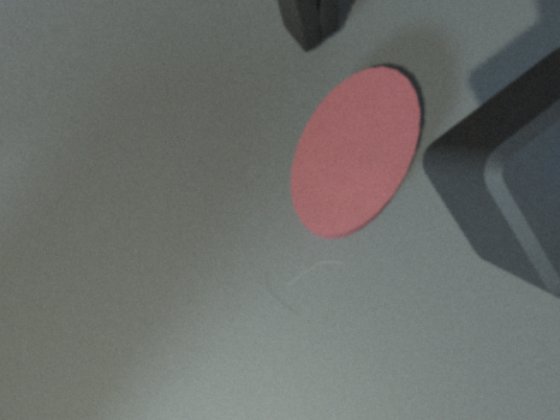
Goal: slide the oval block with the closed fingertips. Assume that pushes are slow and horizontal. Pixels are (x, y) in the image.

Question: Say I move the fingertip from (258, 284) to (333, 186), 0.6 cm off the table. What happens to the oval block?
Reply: It slides along with almost no turn.
